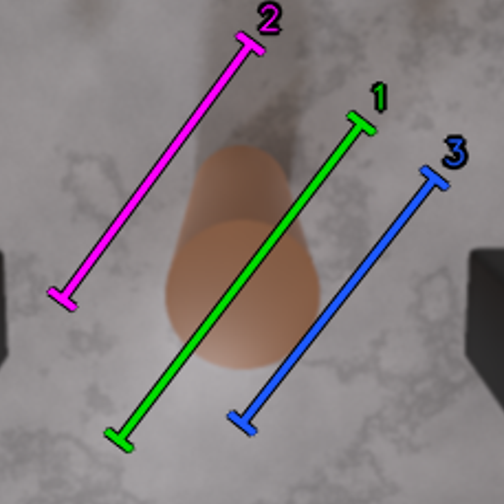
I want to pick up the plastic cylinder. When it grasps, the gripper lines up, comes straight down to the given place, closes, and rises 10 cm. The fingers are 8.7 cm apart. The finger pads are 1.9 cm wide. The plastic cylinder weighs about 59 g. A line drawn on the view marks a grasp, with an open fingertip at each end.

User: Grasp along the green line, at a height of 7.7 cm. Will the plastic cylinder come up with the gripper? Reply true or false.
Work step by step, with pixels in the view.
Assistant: Open fingertips: (118, 440) and (361, 123)
Way in: clear.
The fingers overlap it by 0.5 cm from their tips.
Width at the pads: 3.1 cm
Once gripped, the pads press on it head-on.
Weight: about 59 g
Center of mass: (241, 231), 0.1 cm horizontally from the middle of where it's gripped
The pads can hold that.
Answer: true
